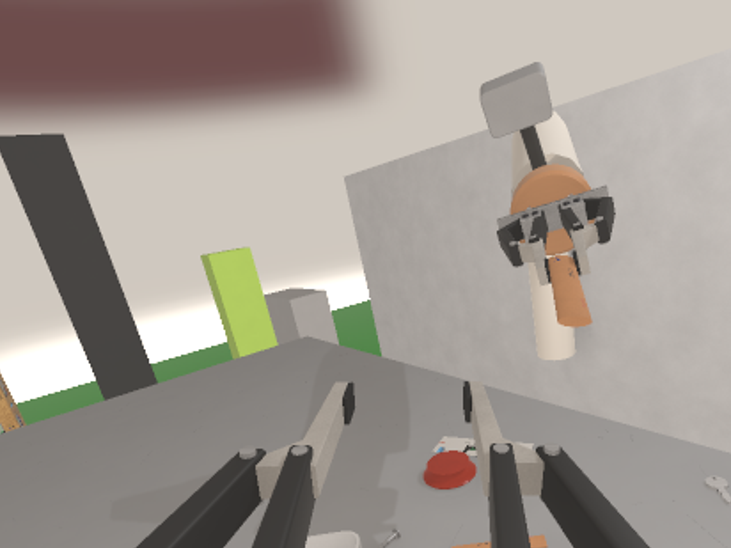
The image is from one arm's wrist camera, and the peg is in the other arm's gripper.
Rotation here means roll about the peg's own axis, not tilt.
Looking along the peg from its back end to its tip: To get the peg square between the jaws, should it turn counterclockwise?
no
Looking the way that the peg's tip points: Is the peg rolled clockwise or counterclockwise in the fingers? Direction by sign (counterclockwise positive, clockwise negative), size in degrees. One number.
15.6
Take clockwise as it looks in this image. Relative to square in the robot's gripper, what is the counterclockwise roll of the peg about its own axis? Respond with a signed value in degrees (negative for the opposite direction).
-15.6
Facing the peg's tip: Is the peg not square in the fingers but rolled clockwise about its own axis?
yes
